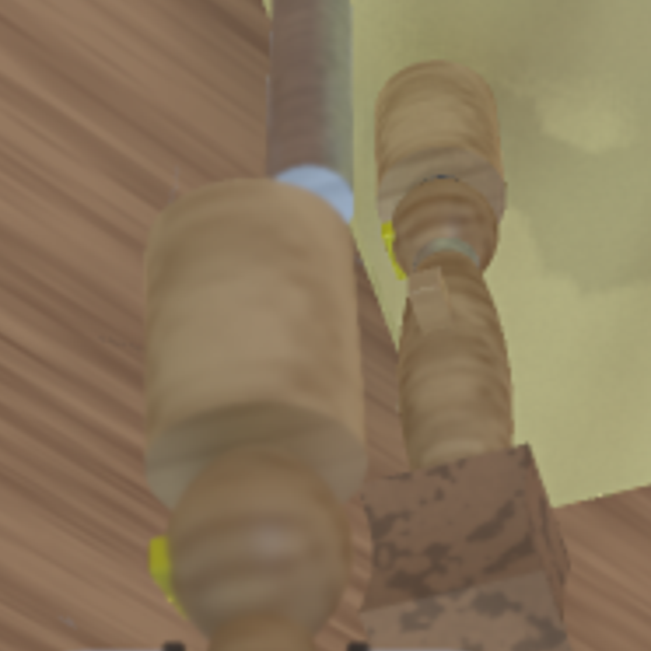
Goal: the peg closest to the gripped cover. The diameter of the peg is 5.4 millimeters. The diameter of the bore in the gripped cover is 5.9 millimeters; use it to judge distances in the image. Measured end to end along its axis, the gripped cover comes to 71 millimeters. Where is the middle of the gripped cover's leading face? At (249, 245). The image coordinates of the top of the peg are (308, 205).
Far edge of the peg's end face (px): (307, 242)
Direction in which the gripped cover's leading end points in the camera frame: [-0.03, -0.80, 0.60]
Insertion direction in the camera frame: [0.02, -0.63, 0.78]
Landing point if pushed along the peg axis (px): (253, 151)
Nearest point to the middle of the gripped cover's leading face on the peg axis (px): (307, 300)
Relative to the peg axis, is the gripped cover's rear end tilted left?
No
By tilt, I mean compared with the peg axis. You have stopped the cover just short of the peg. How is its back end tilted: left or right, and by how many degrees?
Right, 3.1°
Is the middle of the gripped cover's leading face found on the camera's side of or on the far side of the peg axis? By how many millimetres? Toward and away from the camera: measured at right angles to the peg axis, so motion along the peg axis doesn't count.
3.6 mm to the camera's side
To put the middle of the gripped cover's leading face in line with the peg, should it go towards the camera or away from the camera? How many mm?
3.6 mm away
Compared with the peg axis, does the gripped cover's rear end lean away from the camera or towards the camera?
Away
